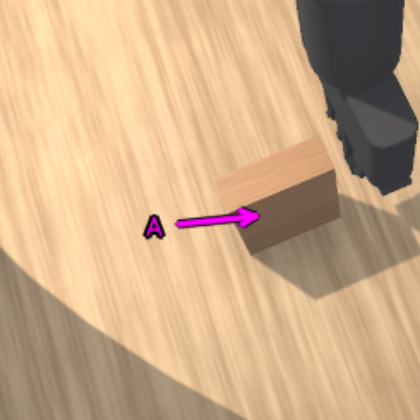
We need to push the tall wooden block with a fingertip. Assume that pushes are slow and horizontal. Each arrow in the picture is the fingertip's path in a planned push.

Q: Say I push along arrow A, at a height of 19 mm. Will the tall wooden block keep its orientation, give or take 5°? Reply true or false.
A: true

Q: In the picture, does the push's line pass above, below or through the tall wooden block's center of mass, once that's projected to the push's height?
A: Through it

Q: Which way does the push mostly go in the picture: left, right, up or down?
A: right

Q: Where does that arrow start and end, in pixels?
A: From (179, 224) to (255, 216)
